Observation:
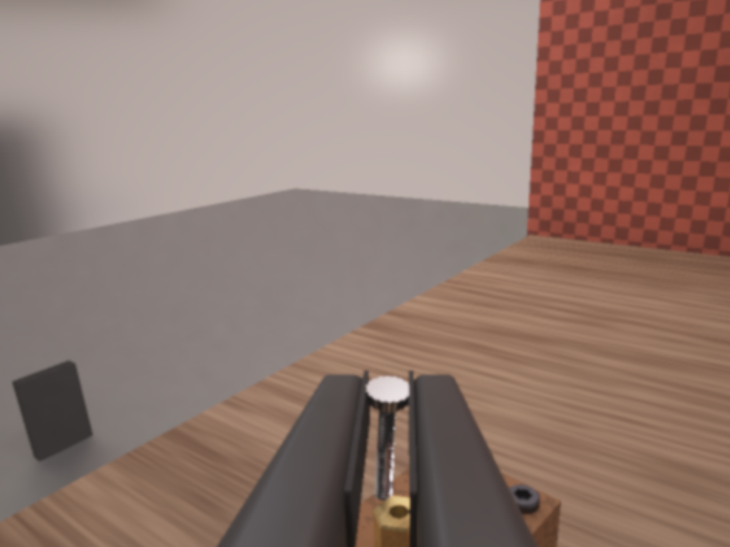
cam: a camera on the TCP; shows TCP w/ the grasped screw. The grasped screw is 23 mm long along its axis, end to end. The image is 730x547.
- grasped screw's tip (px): (382,495)
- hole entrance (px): (398,511)
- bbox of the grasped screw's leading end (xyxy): [374, 489, 390, 501]
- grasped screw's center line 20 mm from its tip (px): (387,402)
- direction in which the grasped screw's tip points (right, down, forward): [-0.04, 0.91, 0.42]
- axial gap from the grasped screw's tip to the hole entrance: 0 mm
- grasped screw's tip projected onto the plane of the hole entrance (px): (382,496)
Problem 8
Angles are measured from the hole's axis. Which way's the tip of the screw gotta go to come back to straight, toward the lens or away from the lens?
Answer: Toward
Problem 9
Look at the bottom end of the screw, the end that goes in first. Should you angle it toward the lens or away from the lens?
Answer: toward
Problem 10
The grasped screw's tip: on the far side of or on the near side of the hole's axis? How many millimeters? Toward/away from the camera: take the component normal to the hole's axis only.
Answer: far side, 4 mm
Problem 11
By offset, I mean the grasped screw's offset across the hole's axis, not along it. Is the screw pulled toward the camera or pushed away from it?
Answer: pushed
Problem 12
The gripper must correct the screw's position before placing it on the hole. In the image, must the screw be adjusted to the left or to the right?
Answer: To the right
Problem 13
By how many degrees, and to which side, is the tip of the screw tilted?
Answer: 4° to the left
